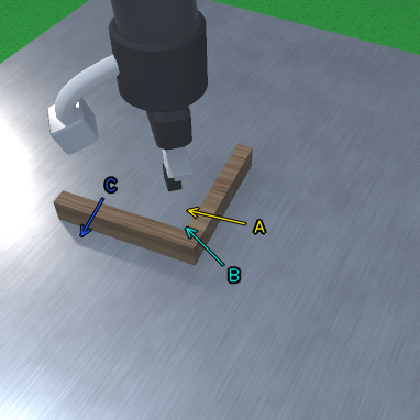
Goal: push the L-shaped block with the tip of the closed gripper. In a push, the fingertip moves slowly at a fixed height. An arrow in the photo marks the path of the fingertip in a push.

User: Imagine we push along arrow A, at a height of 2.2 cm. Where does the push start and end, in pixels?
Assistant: From (244, 223) to (188, 210)

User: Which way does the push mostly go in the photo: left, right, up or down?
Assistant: left

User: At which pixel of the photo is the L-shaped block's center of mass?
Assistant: (171, 211)

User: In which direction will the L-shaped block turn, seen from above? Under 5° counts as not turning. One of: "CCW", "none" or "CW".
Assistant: none
